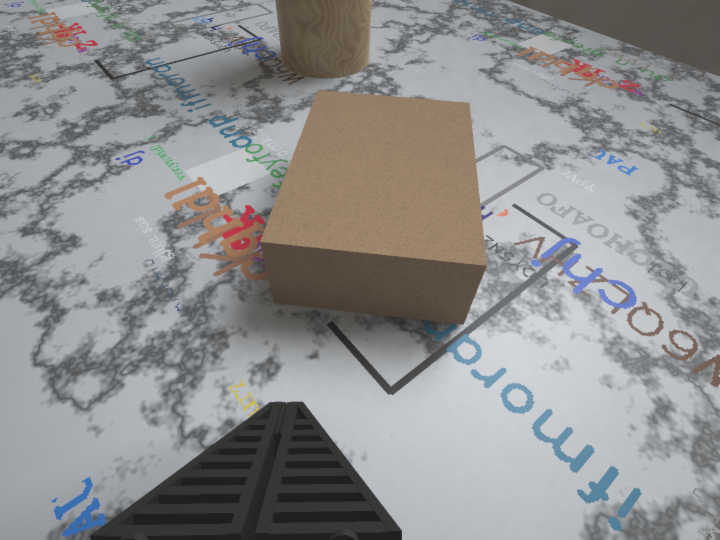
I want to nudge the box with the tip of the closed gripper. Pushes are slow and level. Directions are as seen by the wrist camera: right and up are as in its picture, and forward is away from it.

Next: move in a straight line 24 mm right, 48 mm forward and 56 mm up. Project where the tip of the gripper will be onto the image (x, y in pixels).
(366, 238)

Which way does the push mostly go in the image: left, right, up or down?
up

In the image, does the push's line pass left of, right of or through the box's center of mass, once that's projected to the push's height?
Through it

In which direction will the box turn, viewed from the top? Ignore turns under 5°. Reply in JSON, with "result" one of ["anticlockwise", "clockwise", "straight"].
{"result": "straight"}
